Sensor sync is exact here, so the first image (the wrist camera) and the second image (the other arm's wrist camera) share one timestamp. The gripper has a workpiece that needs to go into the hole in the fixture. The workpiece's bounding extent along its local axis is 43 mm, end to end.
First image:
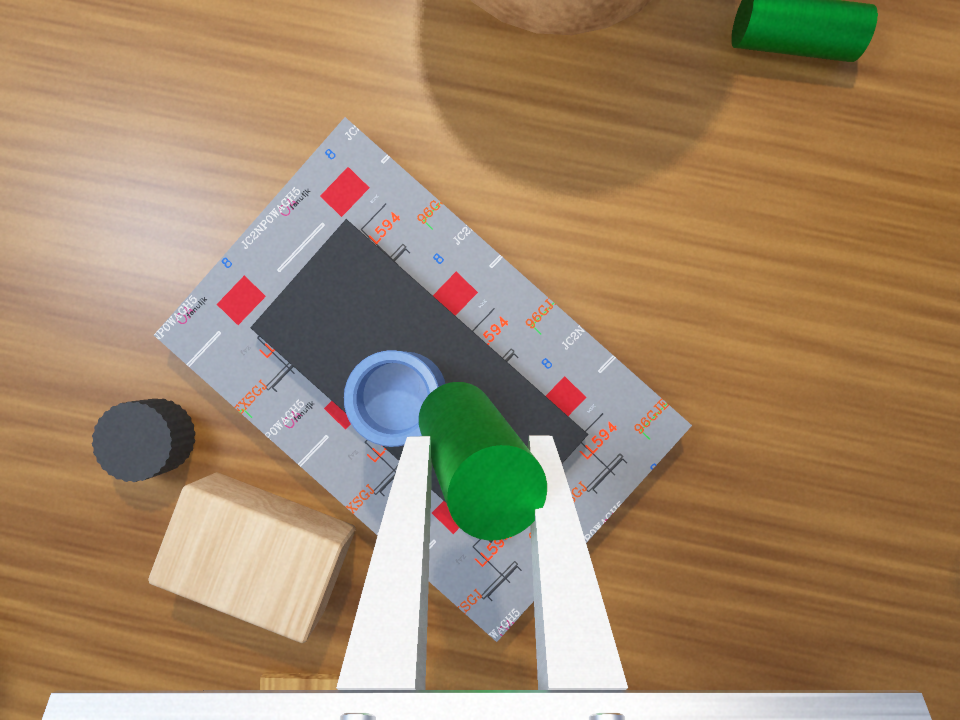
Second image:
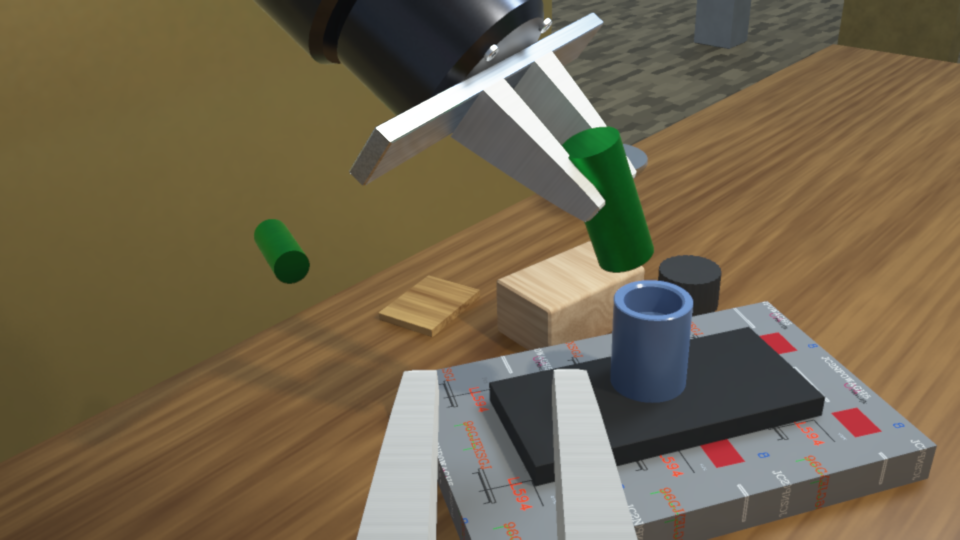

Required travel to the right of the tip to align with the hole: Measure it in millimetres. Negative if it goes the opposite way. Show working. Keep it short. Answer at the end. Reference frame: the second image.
Tip at [626, 255], hole at [653, 299]
Gap along the axis ≈ 25.9 mm
Pushed straight in, it lands at [622, 322]
Its miss has a component of 28.8 px to the left
Scale that way ≈ 2.94 px/mm
Offset = 28.8 / 2.94 = 9.8 mm
Answer: 9.8
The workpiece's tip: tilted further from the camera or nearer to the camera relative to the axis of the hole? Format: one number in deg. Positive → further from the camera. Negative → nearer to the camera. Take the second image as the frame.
7
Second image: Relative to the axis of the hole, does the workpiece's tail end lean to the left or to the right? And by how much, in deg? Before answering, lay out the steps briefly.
Tip at [626, 255]
30 mm back along its center line: [600, 177]
If it were straight, that would be at [630, 169]
The difference has a component of 28.4 px to the left
At about 3.28 px/mm, that's 28.4 / 3.28 = 8.7 mm
Its tail end leans asin(8.7 / 30) = 17° that way, so its tip points to the right
Answer: Left, 17°
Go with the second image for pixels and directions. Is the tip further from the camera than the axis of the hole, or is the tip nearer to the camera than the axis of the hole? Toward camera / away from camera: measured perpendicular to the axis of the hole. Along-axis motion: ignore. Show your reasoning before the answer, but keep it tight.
Tip at [626, 255], hole at [653, 299]
Gap along the axis ≈ 25.9 mm
Pushed straight in, it lands at [622, 322]
Its miss has a component of 25.6 px nearer to the camera
Scale that way ≈ 1.5 px/mm
Offset = 25.6 / 1.5 = 17.1 mm
Answer: Nearer
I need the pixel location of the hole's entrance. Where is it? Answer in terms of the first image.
[391, 398]
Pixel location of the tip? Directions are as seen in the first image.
[456, 418]
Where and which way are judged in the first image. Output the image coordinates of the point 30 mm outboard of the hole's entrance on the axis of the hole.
[374, 406]
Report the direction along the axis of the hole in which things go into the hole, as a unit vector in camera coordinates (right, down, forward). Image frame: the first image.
[0.02, -0.01, 1.00]
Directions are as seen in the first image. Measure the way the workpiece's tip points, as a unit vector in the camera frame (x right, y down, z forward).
[-0.20, -0.24, 0.95]
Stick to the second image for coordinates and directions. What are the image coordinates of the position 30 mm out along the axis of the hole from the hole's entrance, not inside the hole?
[658, 222]
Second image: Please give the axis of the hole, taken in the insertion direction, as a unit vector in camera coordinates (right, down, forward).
[0.04, 0.88, 0.48]
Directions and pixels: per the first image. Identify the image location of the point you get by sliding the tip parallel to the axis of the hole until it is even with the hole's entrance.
[459, 409]
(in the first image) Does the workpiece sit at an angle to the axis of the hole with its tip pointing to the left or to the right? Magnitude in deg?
Left, 12°
